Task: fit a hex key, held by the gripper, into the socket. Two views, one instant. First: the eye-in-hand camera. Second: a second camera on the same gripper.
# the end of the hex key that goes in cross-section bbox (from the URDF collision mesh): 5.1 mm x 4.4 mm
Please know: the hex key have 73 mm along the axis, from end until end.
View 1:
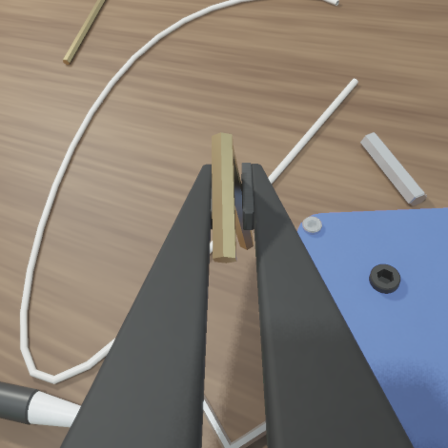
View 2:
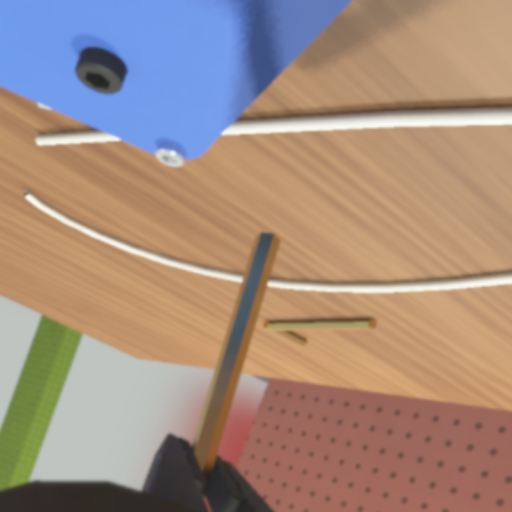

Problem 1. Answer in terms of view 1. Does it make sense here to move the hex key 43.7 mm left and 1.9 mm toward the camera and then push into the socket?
Not yet. That move goes the wrong way. Tilt the hex key's back end 11 degrees away from the camera, pivoting on its tip. Move the hex key 43.7 mm right and 1.9 mm toward the camera. Then guide it straight in.
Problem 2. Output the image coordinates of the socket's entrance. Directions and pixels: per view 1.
(385,276)
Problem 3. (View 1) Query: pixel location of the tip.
(246,243)
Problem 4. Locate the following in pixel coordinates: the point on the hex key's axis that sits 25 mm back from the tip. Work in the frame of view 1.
(240,218)
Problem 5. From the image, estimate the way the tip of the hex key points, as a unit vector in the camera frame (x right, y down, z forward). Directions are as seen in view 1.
[0.25, 0.42, 0.87]
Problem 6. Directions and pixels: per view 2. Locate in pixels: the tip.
(268,237)
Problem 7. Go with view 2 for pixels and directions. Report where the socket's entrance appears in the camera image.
(97,80)
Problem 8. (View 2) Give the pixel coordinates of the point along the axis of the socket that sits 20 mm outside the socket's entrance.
(59,185)
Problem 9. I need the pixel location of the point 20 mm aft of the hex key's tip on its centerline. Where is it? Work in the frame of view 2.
(241,327)
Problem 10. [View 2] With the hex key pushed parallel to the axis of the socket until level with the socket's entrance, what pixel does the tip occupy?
(286,188)
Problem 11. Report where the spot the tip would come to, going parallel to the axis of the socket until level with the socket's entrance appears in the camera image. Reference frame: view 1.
(249,256)
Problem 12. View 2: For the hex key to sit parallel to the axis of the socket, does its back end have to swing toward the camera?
No
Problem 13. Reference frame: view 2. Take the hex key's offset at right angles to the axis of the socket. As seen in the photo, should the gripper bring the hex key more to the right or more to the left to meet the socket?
It should bring it more to the left.
